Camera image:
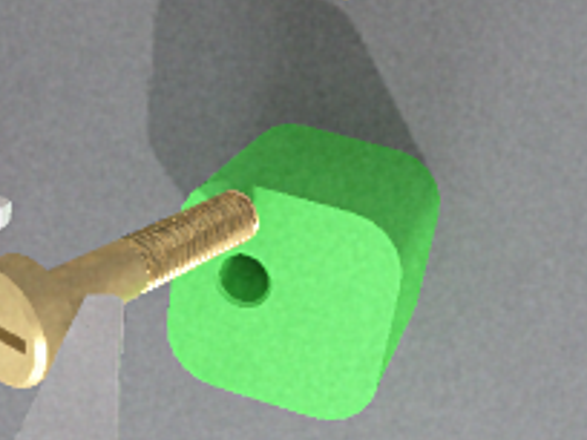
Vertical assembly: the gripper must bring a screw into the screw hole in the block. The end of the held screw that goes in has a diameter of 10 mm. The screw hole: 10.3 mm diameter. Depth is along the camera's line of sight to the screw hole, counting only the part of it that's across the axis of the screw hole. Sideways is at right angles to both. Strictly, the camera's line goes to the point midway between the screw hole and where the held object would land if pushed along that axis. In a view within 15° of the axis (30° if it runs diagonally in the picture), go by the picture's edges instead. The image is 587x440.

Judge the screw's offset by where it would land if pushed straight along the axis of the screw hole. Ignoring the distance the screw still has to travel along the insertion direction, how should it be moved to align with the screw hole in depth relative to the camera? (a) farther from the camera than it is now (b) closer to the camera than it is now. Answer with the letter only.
a
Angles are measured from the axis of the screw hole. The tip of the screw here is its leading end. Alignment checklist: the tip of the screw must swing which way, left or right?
left
